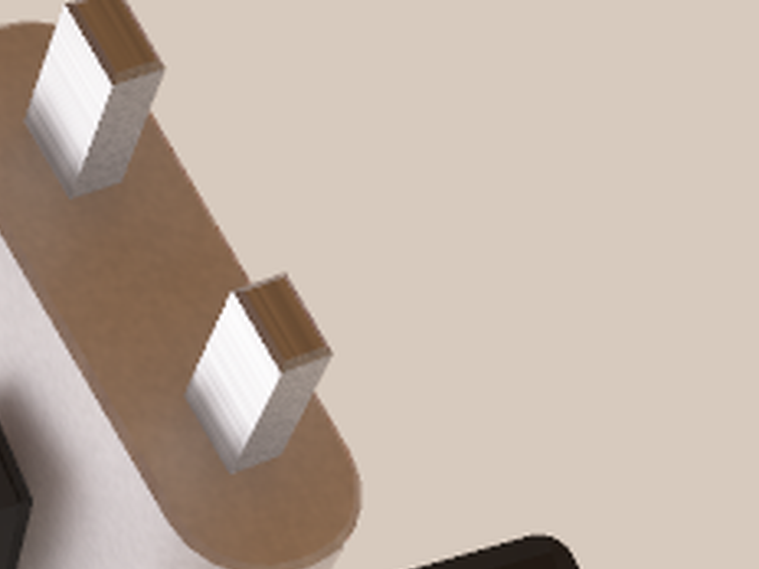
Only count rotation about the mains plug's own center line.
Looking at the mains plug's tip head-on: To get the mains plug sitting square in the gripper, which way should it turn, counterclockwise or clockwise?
clockwise
